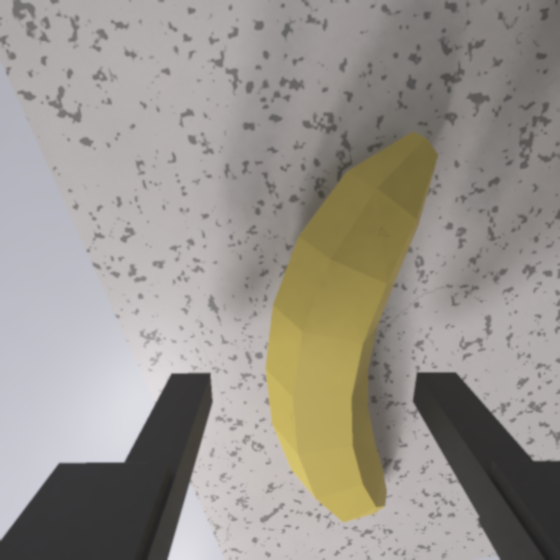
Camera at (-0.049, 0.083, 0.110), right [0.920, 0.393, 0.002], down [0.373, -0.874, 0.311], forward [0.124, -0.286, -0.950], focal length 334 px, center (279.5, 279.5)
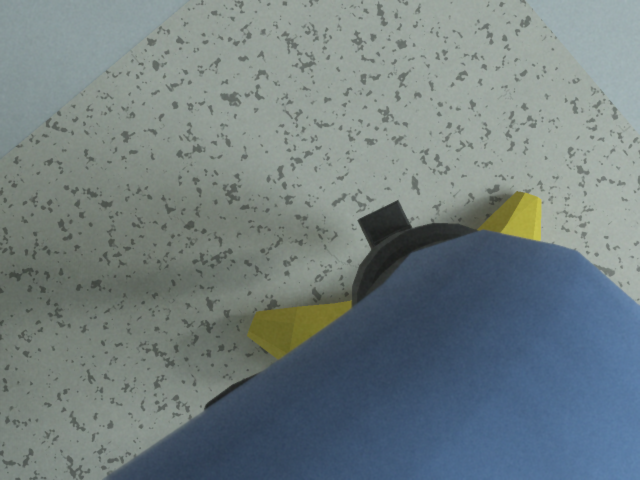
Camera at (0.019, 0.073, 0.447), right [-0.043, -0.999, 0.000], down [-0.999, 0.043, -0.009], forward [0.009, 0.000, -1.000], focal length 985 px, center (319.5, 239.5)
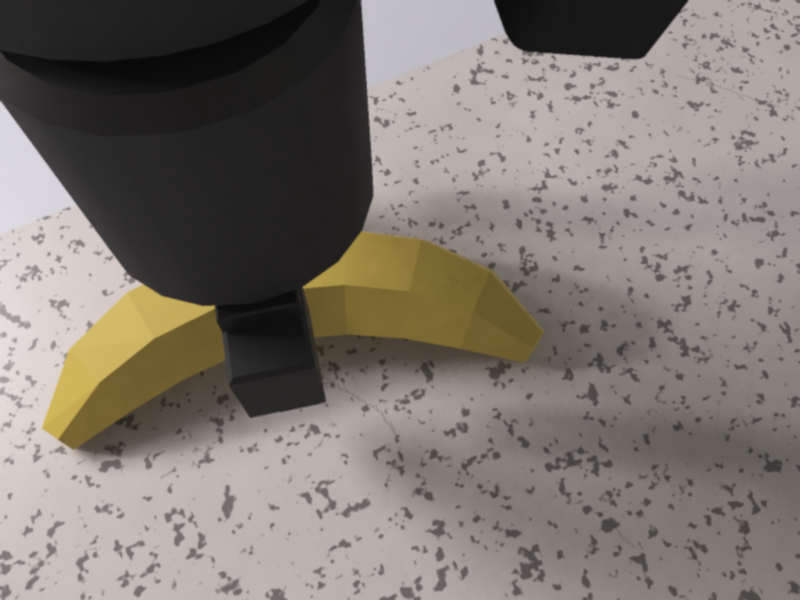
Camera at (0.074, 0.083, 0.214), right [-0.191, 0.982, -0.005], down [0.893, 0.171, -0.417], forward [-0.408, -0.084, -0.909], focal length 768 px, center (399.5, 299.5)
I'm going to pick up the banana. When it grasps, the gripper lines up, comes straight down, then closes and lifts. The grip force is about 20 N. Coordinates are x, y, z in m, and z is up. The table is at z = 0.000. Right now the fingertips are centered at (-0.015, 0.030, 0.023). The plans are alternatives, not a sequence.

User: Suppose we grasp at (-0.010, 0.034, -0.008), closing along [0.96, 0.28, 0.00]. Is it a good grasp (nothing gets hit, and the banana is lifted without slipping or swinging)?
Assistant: No.

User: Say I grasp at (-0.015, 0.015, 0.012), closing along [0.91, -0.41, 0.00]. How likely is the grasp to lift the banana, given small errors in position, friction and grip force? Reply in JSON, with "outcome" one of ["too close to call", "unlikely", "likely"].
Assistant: {"outcome": "unlikely"}

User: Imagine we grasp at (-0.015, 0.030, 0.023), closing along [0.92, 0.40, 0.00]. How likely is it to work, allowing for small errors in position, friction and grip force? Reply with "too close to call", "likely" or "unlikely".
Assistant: too close to call
